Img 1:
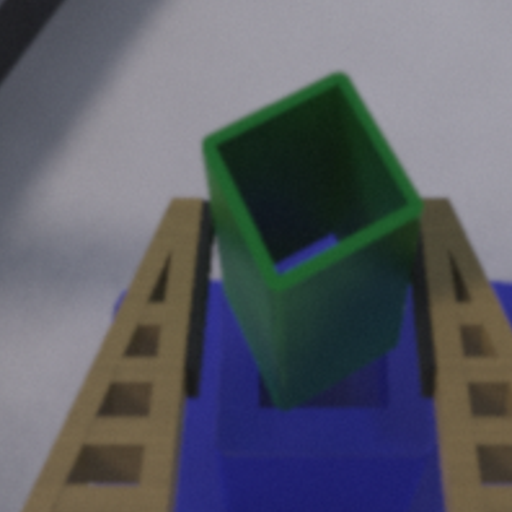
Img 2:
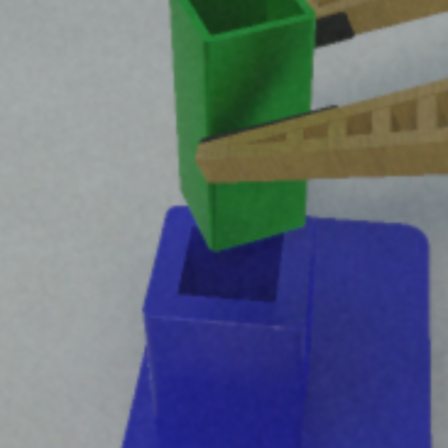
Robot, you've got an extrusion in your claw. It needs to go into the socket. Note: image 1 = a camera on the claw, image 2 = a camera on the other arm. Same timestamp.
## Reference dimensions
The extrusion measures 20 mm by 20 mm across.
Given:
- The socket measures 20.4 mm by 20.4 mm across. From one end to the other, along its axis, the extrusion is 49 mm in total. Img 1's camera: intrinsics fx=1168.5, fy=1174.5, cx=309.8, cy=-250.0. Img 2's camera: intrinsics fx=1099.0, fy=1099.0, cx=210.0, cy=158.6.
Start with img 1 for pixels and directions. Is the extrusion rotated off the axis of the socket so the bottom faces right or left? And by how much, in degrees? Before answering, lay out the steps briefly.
Bottom at (310, 312)
30 mm back along its center line: (310, 235)
If it were straight, that would be at (315, 233)
The difference has a component of 4.9 px left
At about 7.77 px/mm, that's 4.9 / 7.77 = 0.6 mm
Its tail end leans asin(0.6 / 30) = 1° that way, so its bottom points right
So: right, 1°

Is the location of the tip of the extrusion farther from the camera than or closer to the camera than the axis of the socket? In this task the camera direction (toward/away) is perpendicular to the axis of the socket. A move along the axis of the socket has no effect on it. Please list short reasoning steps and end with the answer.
Img 1: bottom at (310, 312), socket at (323, 337)
Img 2: bottom at (241, 204), socket at (232, 262)
Let g be the gap along the axis, d the offset away from img 1's camera, and s the offset to the right in img 1
s ≈ -2.3 mm
In img 1 it looks 3.0 mm out along the axis: 0.29 g + 0.96 d + 0.02 s = 3.0
In img 2 it looks 11.4 mm out along the axis: 0.69 g + 0.17 d + 0.7 s = 11.4
Solving: g = 19.5 mm, d = -2.7 mm
So: closer

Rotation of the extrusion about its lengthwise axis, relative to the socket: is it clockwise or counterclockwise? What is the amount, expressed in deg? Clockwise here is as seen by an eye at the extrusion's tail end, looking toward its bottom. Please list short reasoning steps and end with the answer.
Across its bottom, its midline runs from (249, 347) to (369, 279)
Matched to the socket, that would run from (242, 312) to (378, 312)
So it's rolled about 28° counterclockwise
So: counterclockwise, 28°

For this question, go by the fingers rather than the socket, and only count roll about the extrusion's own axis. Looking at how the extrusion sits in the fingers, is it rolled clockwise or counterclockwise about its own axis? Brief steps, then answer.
Across its bottom, its midline runs from (249, 347) to (369, 279)
Square in the fingers, that would run from (242, 312) to (378, 312)
So it's rolled about 28° counterclockwise
So: counterclockwise

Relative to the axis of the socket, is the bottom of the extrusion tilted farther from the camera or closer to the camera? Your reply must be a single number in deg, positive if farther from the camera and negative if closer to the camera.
1

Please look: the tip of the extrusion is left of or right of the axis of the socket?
left

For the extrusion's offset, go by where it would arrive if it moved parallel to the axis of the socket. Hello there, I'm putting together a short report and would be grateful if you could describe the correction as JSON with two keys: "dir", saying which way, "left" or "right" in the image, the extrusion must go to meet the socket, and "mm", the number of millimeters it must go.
{"dir": "right", "mm": 2.3}

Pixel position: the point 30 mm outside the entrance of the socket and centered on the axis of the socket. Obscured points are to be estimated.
(329, 268)

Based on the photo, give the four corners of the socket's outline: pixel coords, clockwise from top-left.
(261, 271), (383, 272), (389, 408), (257, 407)

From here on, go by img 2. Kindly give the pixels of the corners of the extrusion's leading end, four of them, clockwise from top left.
(177, 185), (269, 161), (308, 225), (211, 252)

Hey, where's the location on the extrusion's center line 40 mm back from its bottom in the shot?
(240, 41)

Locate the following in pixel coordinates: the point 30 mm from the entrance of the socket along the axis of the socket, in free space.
(229, 155)

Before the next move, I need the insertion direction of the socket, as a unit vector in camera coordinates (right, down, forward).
[0.03, 0.76, 0.65]

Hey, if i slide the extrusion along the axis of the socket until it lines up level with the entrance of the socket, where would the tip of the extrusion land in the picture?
(242, 272)

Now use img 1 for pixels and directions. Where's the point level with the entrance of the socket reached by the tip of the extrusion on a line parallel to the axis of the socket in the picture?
(307, 354)
